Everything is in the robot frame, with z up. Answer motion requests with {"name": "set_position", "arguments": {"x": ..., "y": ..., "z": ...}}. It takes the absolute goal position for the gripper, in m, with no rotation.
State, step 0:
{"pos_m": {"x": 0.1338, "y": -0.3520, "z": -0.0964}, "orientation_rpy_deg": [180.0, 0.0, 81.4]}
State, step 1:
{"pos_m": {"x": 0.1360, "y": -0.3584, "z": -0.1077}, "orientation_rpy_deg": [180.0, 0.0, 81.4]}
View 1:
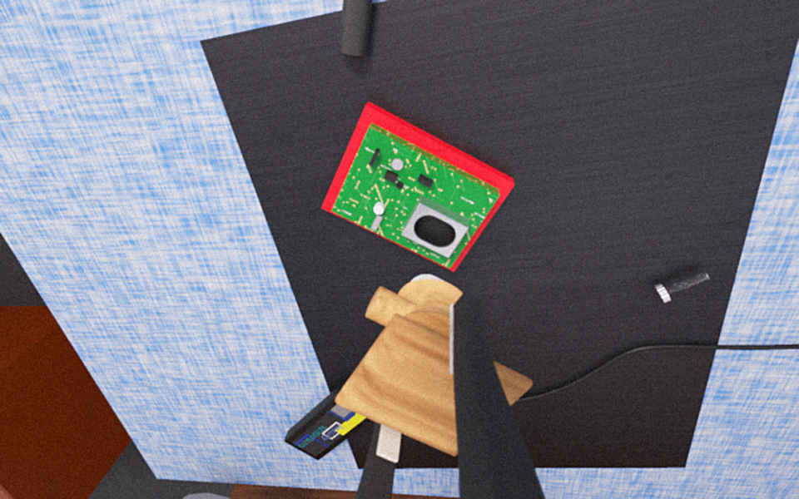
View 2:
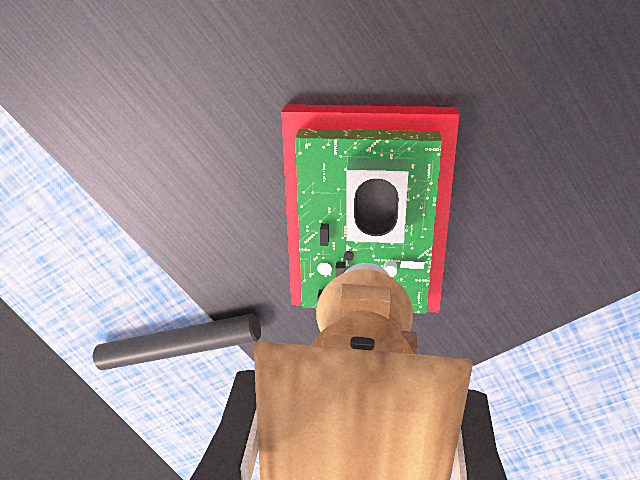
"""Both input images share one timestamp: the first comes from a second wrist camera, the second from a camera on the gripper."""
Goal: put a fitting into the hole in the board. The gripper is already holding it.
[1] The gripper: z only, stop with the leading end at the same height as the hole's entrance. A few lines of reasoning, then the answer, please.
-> Now at {"x": 0.1360, "y": -0.3584, "z": -0.1077}
Move by {"x": 0.0000, "y": 0.0000, "z": -0.0588}
x: 0.1360 + 0.0000 = 0.1360
y: -0.3584 + 0.0000 = -0.3584
z: -0.1077 - 0.0588 = -0.1665
Answer: {"name": "set_position", "arguments": {"x": 0.1360, "y": -0.3584, "z": -0.1665}}
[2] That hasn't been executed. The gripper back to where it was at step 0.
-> {"name": "set_position", "arguments": {"x": 0.1338, "y": -0.3520, "z": -0.0964}}
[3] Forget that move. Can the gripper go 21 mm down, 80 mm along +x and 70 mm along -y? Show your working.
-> Now at {"x": 0.1360, "y": -0.3584, "z": -0.1077}
Move by {"x": 0.0800, "y": -0.0700, "z": -0.0210}
x: 0.1360 + 0.0800 = 0.2160
y: -0.3584 - 0.0700 = -0.4284
z: -0.1077 - 0.0210 = -0.1287
Answer: {"name": "set_position", "arguments": {"x": 0.2160, "y": -0.4284, "z": -0.1287}}
